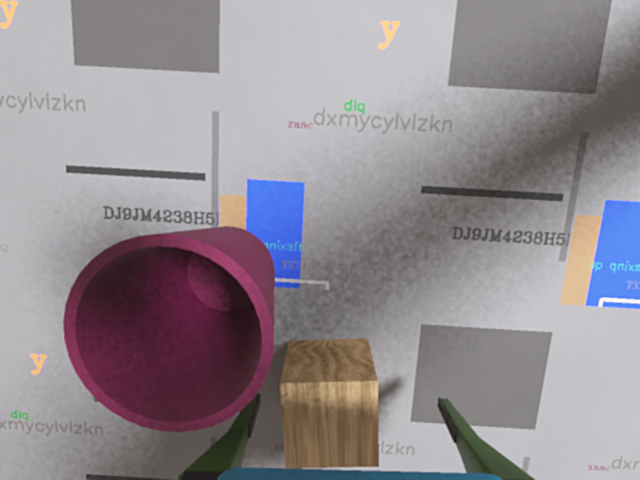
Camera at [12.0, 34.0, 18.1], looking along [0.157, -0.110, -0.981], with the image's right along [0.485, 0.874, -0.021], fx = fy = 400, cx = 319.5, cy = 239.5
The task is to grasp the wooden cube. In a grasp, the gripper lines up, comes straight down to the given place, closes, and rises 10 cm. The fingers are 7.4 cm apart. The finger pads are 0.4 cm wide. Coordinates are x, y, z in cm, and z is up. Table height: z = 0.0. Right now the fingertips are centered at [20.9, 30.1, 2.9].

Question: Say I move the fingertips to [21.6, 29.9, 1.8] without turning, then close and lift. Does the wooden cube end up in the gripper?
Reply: Yes

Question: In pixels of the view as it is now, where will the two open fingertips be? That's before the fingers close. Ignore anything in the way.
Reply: [269, 397] and [434, 400]

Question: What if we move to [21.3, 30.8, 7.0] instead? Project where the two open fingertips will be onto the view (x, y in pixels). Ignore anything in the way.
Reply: [265, 471] and [498, 477]
